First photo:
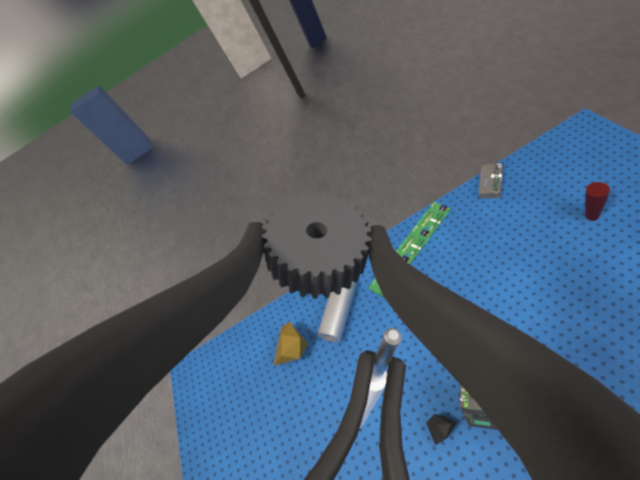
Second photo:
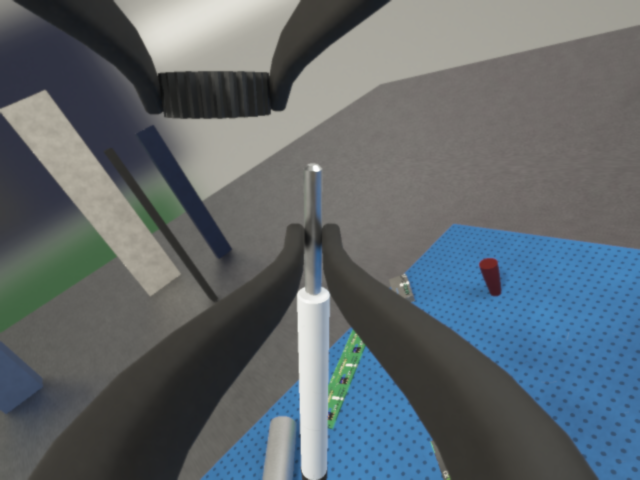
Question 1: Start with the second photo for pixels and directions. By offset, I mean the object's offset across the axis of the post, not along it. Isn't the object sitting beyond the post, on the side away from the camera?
Yes
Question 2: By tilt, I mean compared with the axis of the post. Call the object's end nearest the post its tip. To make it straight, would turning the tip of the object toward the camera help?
No
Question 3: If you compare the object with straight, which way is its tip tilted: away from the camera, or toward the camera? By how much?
Toward the camera, 3 degrees
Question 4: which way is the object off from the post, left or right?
left
